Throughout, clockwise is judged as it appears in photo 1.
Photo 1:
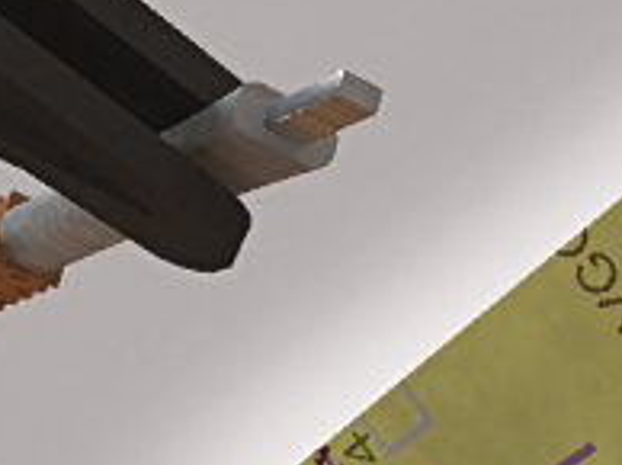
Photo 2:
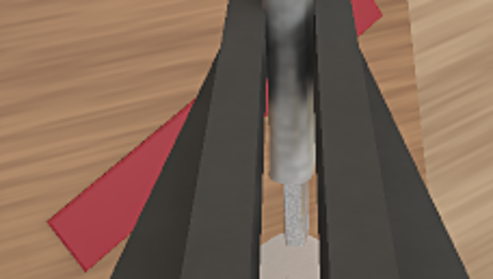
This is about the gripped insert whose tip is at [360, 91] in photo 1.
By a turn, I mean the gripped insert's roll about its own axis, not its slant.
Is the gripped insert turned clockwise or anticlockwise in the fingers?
anticlockwise
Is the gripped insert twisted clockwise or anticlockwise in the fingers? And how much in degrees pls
9 deg anticlockwise
